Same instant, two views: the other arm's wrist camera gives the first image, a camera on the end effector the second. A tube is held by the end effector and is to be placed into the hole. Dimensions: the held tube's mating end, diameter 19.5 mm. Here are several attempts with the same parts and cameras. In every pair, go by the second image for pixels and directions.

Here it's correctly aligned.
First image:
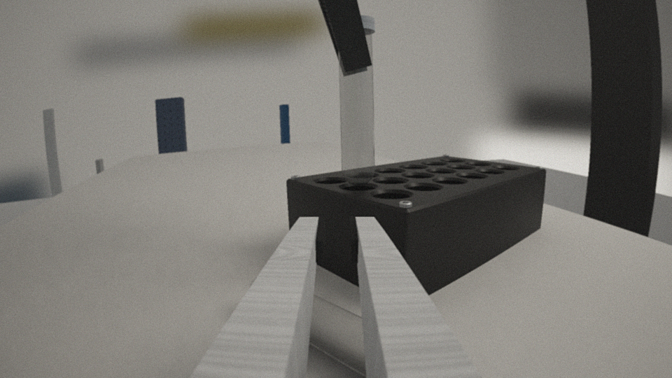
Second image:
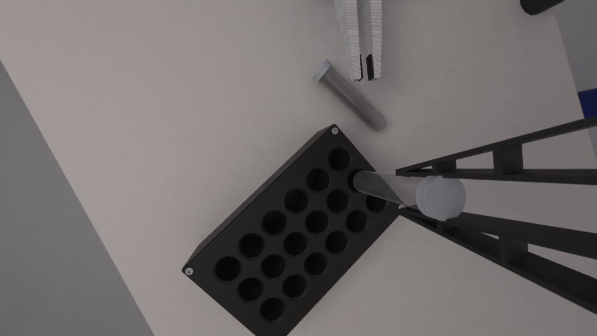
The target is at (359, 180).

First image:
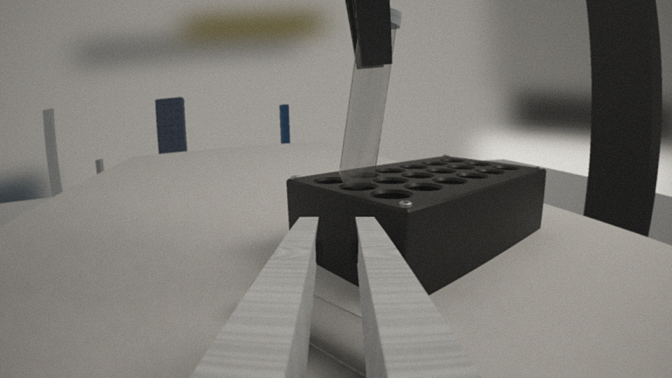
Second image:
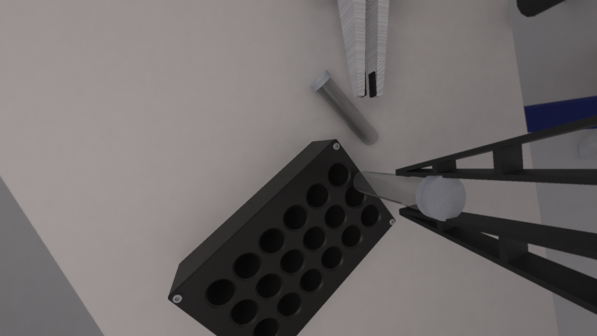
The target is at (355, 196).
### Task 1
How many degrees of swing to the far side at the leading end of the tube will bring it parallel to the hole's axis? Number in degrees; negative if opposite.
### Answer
-10
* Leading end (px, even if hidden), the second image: (359, 180)
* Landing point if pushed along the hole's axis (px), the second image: (358, 180)
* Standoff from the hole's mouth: 2.2 mm

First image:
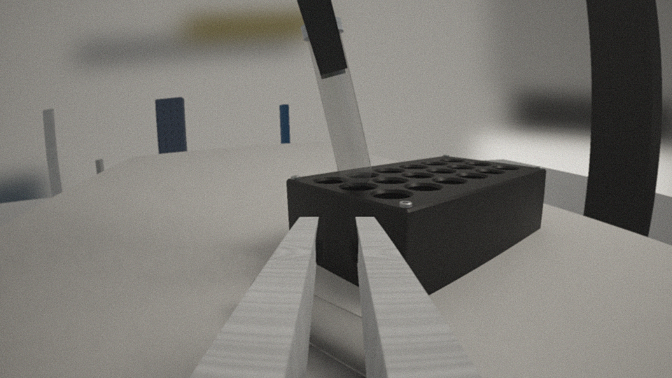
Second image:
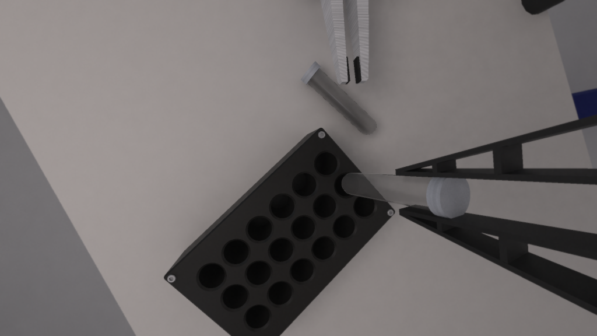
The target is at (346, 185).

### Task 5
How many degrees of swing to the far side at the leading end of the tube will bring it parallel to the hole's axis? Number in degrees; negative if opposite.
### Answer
11

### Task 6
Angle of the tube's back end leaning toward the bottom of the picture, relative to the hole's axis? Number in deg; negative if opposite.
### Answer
-4
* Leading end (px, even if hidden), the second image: (346, 182)
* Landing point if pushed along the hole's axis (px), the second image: (346, 182)
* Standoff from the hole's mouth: 0.5 mm

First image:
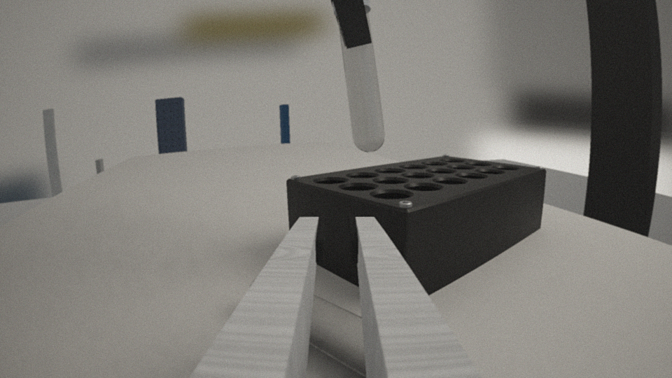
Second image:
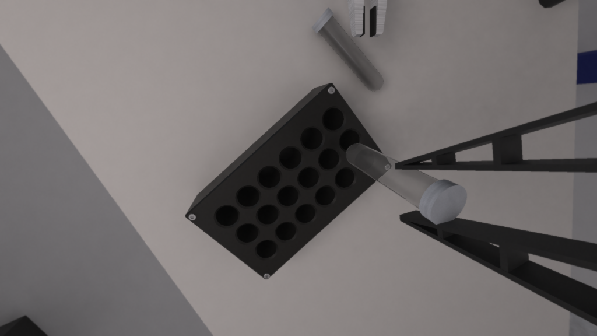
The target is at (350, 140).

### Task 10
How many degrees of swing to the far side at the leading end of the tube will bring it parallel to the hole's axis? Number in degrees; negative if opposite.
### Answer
8

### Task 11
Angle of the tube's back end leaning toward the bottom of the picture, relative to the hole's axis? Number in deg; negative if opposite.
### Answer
4
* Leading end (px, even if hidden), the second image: (351, 151)
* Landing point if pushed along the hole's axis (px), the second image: (343, 147)
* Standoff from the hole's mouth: 19.7 mm

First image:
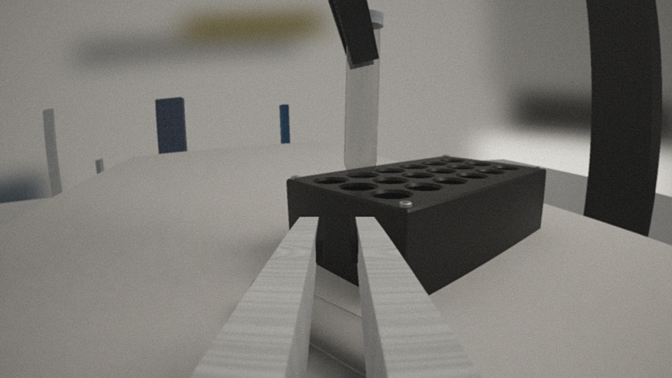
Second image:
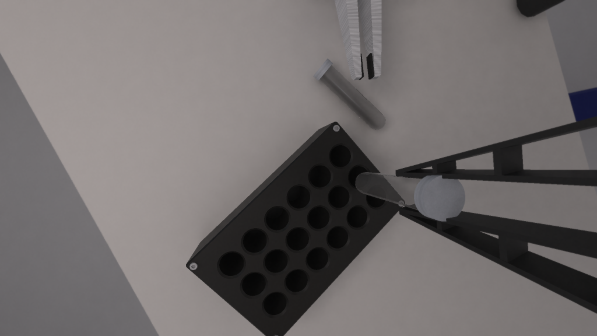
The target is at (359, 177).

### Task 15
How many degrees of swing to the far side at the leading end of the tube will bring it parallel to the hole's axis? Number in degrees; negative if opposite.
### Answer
-3

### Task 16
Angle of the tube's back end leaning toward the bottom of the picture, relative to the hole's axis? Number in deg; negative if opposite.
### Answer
0
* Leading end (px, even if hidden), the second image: (361, 182)
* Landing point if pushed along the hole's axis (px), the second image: (359, 181)
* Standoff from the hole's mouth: 5.4 mm

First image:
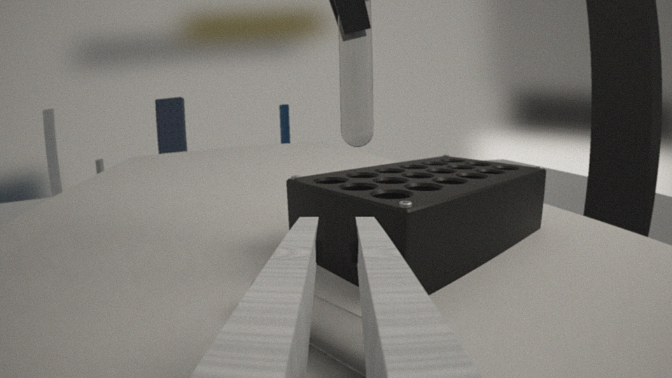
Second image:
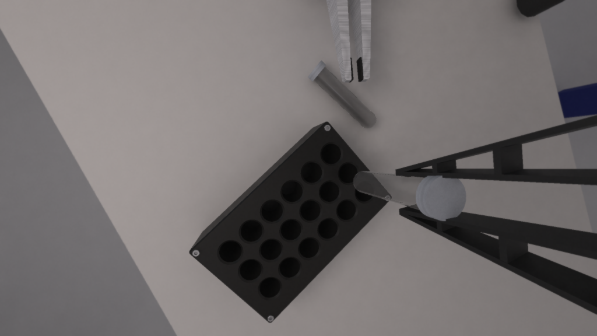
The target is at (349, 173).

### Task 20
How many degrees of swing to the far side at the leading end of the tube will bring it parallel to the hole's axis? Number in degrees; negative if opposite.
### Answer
-1

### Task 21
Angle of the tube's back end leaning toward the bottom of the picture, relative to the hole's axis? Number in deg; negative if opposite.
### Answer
-2
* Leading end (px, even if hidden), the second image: (359, 180)
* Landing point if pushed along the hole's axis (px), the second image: (349, 178)
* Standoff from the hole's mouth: 23.1 mm
